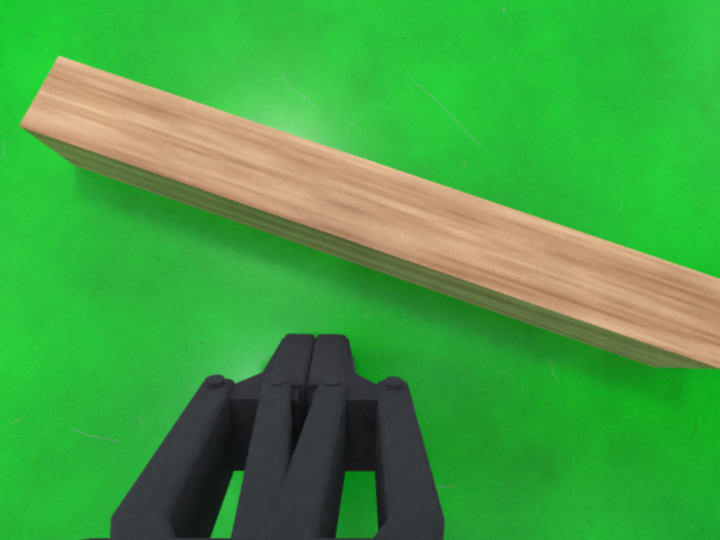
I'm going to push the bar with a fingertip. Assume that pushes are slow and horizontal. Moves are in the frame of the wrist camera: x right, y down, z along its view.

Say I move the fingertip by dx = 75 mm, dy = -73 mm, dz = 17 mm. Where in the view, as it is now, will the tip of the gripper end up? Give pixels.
(527, 153)

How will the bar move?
It slides, and turns counterclockwise by about 30° (seen from above).
